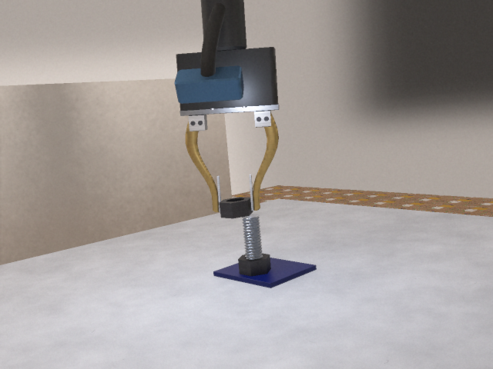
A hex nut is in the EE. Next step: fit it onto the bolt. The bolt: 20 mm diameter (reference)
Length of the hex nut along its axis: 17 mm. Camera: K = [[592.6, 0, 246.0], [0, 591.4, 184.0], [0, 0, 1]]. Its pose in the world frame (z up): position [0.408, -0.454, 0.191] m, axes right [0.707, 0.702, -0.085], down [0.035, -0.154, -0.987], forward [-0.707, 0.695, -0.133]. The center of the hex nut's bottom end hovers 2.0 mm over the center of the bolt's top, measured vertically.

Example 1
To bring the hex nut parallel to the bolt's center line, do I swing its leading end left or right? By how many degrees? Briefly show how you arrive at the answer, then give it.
Leading end at (237, 215)
10 mm back along its center line: (236, 206)
If it were straight, that would be at (236, 206)
The difference has a component of 0.3 px left
At about 0.91 px/mm, that's 0.3 / 0.91 = 0.3 mm
Its rear end leans asin(0.3 / 10) = 2° that way, so its leading end points right
So: 2° left

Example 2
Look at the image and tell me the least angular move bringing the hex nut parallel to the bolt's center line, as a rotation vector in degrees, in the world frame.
[-2, 1, 0]

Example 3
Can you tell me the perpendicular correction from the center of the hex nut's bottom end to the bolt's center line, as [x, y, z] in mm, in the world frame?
[8.3, 12.3, 0.0]

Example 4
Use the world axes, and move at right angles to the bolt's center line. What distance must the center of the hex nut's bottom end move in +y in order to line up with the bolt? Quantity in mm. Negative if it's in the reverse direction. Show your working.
Move right ≈ 14.6 mm, along [0.69, 0.72, 0.00]
Move away from the camera ≈ 2.5 mm, along [-0.72, 0.69, 0.00]
y: 14.6 × 0.72 + 2.5 × 0.69 = 12.2 mm
So: +12.2

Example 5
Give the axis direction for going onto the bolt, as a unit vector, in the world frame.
[0.00, 0.00, -1.00]

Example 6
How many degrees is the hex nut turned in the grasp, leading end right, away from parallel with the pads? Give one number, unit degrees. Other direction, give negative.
+3

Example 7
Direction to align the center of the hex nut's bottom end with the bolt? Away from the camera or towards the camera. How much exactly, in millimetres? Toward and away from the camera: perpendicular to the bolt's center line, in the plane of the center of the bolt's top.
Unclear from this view: probably between 4.0 mm towards and 21.0 mm away. A closer look or another angle would help.

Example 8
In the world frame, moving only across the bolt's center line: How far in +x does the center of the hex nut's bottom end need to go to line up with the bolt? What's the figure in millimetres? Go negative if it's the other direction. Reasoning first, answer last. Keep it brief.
Move right ≈ 14.6 mm, along [0.69, 0.72, 0.00]
Move away from the camera ≈ 2.5 mm, along [-0.72, 0.69, 0.00]
x: 14.6 × 0.69 + 2.5 × -0.72 = 8.3 mm
So: +8.3
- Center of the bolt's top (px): (250, 215)
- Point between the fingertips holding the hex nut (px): (236, 211)
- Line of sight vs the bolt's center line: 79°
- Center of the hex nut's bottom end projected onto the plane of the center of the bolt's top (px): (237, 216)
